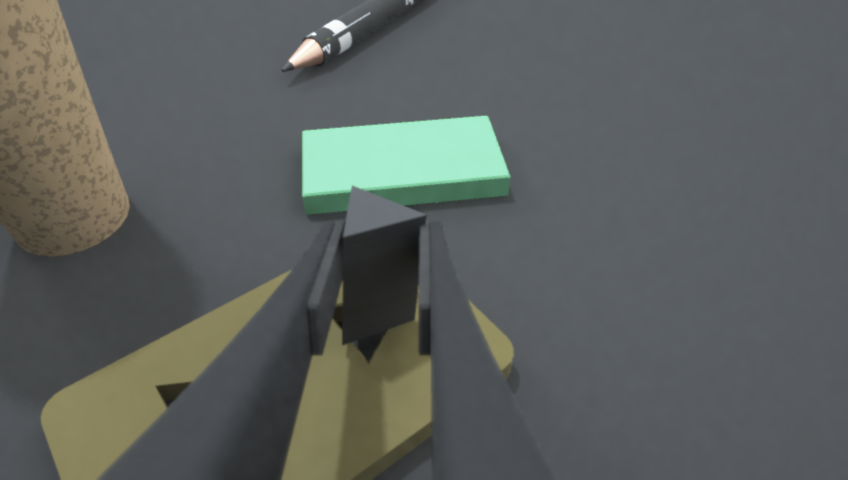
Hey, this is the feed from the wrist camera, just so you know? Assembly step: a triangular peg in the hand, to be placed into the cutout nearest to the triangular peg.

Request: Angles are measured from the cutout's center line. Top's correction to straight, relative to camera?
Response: 8° toward the camera.

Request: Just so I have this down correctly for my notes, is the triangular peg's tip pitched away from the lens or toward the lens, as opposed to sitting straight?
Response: Toward

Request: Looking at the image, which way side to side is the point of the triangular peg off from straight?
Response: Left

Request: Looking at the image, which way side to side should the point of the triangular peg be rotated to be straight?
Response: Right

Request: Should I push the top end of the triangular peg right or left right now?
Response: Left

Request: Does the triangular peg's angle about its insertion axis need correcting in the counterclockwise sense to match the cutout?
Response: Yes.

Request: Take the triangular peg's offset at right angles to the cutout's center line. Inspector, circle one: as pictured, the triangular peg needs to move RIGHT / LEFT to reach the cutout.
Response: Left
